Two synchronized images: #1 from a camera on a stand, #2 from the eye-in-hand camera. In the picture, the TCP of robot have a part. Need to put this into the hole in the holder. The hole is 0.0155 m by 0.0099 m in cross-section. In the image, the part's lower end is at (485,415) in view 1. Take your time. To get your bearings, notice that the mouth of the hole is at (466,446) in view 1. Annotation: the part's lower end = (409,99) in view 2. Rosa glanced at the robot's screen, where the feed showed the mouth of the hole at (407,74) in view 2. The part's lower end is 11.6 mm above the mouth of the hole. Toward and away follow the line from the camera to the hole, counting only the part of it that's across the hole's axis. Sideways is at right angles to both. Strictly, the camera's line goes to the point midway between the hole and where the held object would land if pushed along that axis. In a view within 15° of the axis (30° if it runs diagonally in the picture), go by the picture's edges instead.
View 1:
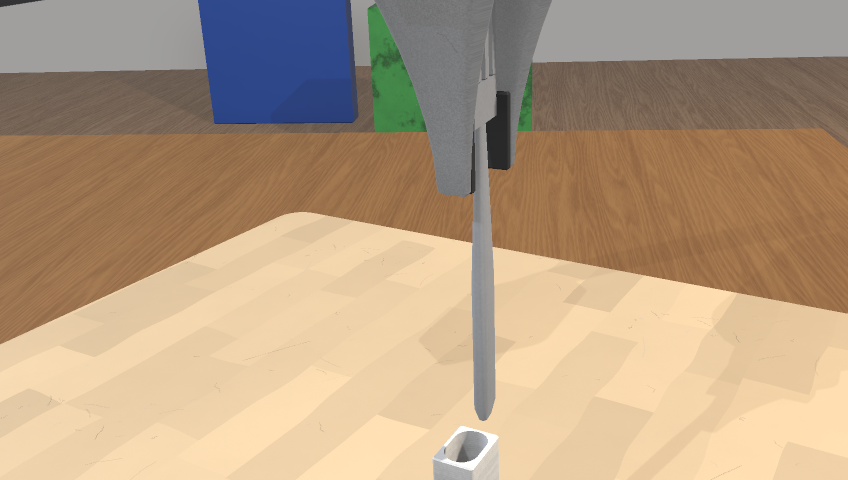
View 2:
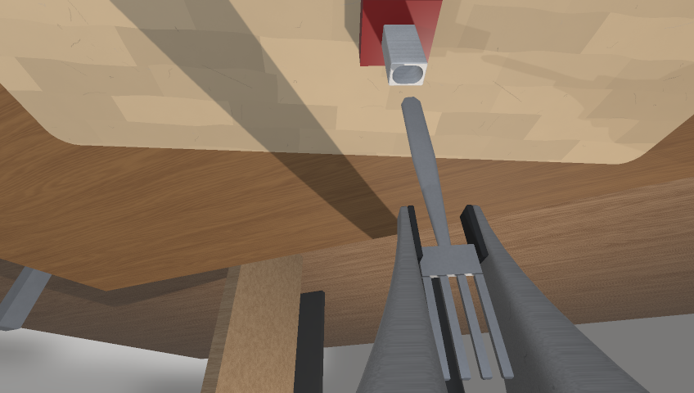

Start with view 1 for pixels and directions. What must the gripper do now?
Roll the part 6° clockwise, as seen from its rear end. Shift the part 5.5 mm left and 2.3 mm to the far side. Then push it straight in.
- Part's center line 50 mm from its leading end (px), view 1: (482,245)
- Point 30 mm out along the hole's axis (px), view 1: (463,352)
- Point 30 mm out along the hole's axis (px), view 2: (417,112)
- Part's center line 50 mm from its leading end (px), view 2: (427,175)
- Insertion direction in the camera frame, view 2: [-0.02, -0.81, 0.59]
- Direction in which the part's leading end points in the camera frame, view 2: [-0.02, -0.81, 0.59]
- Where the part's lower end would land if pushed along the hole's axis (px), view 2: (406,85)
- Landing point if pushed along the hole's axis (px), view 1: (485,450)
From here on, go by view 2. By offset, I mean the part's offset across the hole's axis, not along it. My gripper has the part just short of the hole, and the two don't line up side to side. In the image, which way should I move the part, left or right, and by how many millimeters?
Right, 1.8 mm
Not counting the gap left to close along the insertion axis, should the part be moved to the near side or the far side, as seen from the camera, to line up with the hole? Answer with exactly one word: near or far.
near
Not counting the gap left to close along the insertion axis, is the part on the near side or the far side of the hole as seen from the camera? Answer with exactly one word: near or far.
far
